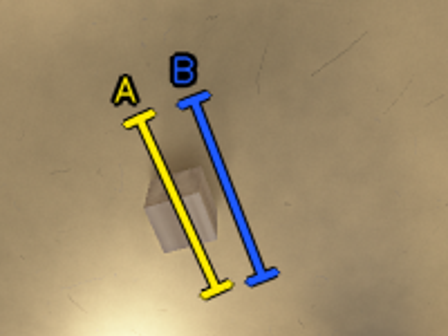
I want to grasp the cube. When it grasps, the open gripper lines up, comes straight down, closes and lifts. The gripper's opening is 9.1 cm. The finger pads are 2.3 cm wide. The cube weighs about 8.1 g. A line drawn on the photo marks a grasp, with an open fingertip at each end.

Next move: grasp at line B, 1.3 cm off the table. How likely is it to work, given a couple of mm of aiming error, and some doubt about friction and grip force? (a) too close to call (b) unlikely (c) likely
b
